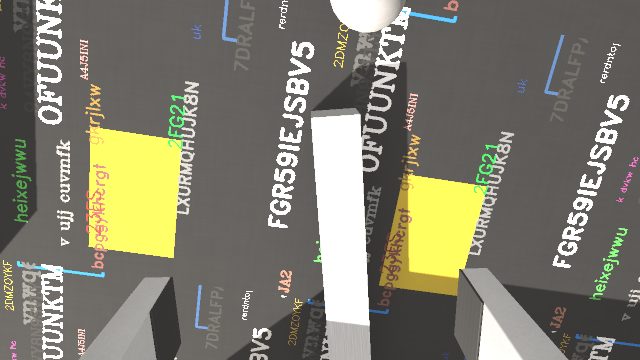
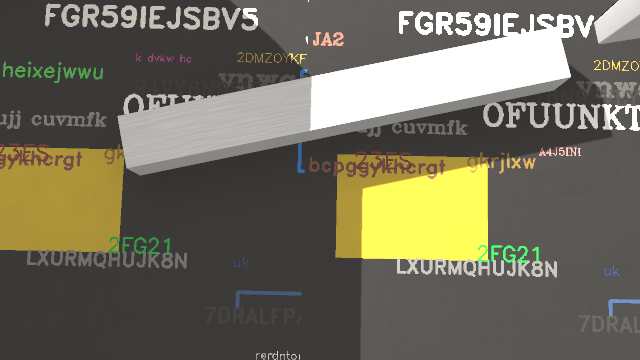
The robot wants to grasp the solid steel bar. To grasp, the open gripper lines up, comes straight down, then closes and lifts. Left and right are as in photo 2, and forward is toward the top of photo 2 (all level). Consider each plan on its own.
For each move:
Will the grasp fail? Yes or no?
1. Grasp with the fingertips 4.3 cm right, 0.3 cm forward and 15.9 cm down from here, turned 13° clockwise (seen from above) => Yes
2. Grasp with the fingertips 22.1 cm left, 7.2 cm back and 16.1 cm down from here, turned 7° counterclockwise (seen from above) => Yes
